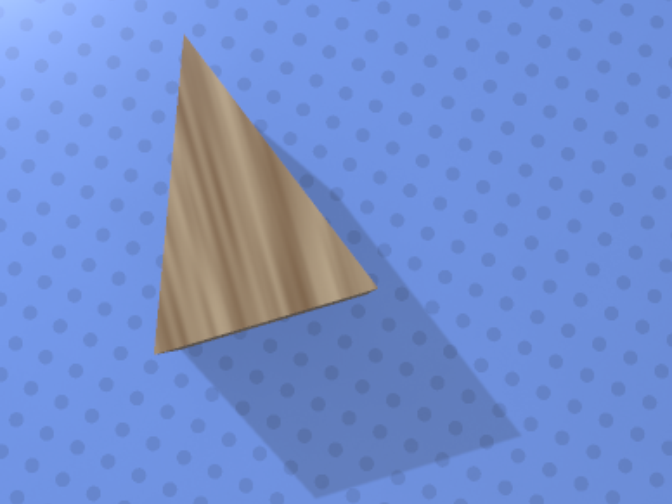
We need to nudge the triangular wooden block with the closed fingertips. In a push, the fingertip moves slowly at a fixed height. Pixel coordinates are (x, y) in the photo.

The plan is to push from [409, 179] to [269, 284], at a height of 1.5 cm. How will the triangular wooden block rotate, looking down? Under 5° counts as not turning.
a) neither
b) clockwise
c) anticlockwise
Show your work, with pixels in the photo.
In the photo, it goes mostly left.
The center of mass is at [244, 232].
The push's line passes below the center of mass.
Pushing left, below the center of mass, turns it clockwise.
Answer: b
